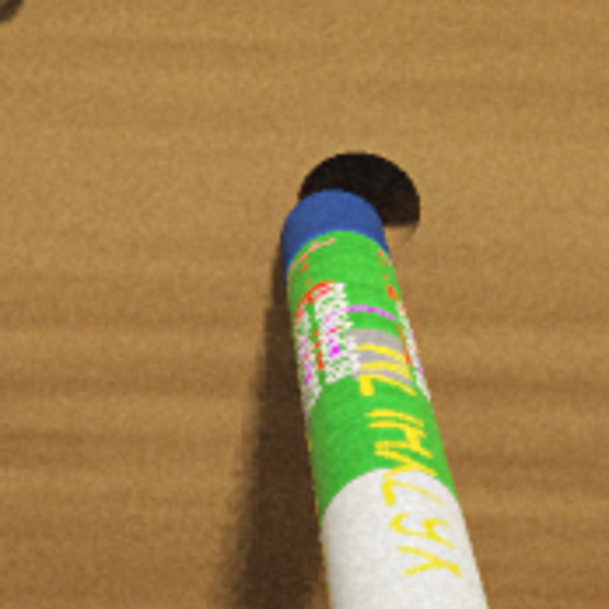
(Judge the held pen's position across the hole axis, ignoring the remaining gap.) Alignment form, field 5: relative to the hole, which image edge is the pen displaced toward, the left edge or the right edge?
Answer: Left edge
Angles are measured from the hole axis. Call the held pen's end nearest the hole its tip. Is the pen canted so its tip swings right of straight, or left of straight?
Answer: Left
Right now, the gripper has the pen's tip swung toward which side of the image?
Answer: Left
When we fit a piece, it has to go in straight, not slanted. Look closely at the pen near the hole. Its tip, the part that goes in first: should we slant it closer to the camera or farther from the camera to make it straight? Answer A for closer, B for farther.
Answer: A
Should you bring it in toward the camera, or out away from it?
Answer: In toward the camera
